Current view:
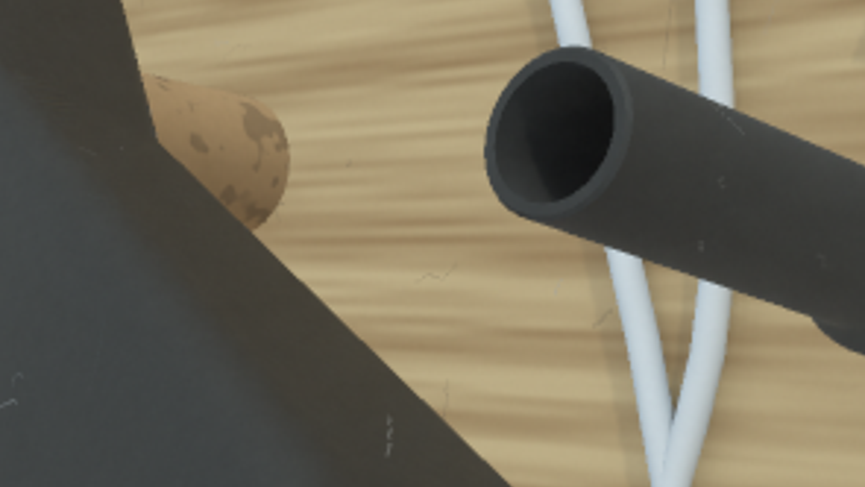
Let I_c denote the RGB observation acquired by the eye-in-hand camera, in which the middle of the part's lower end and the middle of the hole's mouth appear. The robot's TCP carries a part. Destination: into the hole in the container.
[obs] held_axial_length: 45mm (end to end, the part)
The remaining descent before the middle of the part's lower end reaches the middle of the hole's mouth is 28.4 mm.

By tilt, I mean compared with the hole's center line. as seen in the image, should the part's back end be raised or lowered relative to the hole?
it should be raised.

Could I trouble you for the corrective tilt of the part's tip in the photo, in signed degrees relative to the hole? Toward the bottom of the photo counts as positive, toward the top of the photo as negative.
+5°

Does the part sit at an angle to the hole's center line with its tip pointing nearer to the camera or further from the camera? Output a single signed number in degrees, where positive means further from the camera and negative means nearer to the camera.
9

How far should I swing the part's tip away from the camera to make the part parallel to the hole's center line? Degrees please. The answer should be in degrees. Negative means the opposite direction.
-9

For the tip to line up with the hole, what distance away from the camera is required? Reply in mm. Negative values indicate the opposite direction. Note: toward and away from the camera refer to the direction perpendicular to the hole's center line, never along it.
-3.8

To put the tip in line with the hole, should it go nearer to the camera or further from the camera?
Nearer
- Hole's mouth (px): (552, 132)
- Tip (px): (233, 166)
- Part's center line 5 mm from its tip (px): (191, 159)
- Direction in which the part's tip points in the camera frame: [0.73, 0.09, 0.68]
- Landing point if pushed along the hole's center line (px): (473, 244)
